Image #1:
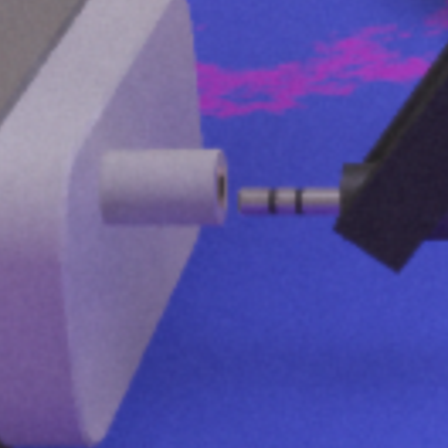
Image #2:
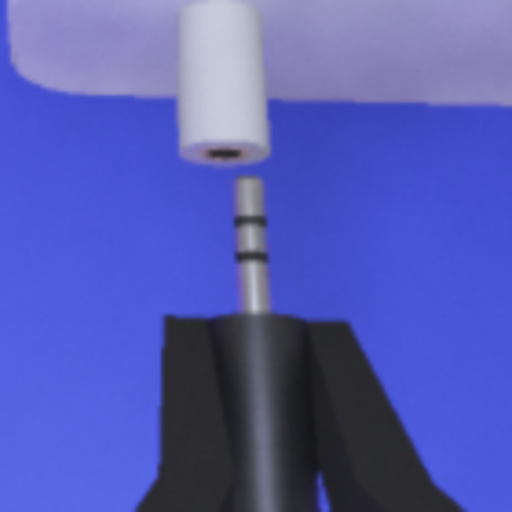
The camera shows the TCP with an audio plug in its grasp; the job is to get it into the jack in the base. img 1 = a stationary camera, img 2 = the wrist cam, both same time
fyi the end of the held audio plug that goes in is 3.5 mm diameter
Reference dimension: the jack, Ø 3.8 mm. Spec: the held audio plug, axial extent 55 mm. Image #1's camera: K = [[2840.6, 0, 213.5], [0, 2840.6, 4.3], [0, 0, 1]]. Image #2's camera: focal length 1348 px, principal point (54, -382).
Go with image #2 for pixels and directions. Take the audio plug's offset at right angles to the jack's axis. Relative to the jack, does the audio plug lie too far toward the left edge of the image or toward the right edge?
It lies too far toward the right edge.
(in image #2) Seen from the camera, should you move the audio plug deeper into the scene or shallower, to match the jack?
Shallower
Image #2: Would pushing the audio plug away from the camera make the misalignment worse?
Yes
